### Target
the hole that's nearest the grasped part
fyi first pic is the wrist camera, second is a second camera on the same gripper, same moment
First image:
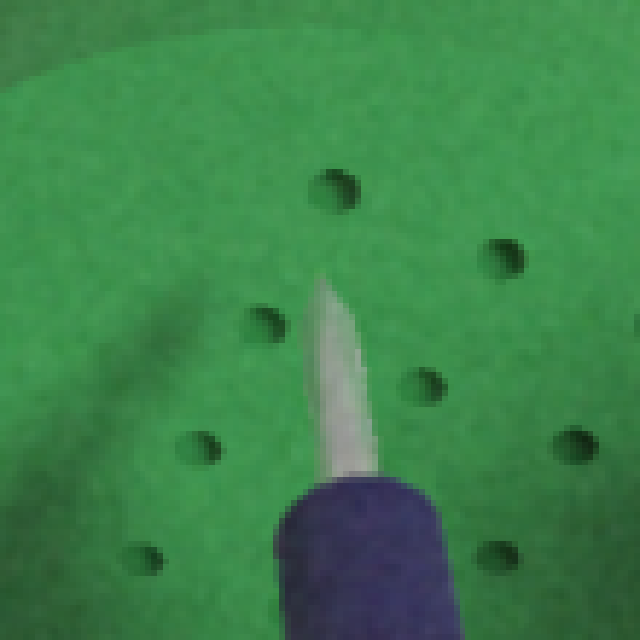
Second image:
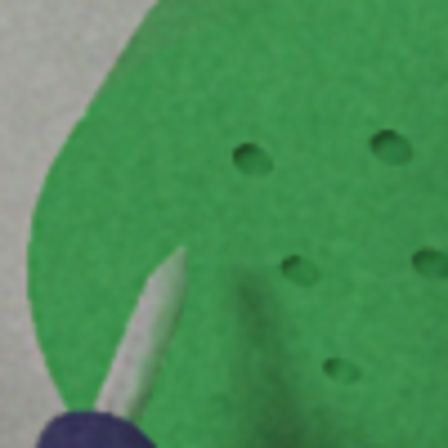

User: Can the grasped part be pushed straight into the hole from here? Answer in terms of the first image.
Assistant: Not yet. Tilt the grasped part's rear end 8° to the left, pivoting on its tip. Move the grasped part 2.6 mm further from the camera. Then push it straight in.
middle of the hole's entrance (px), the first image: (334, 191)
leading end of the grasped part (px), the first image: (320, 280)
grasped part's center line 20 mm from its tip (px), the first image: (342, 429)
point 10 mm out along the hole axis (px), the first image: (328, 251)
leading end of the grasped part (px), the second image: (183, 248)
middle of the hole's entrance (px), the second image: (252, 160)
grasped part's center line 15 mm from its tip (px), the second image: (148, 337)
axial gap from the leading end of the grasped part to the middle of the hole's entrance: 18.3 mm
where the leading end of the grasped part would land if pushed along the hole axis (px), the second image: (235, 146)
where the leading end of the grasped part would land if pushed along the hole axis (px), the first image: (331, 167)
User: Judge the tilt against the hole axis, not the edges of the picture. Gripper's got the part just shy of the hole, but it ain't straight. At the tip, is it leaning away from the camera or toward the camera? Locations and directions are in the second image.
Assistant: Away
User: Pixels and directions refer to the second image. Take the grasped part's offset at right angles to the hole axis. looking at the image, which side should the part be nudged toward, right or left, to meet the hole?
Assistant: right
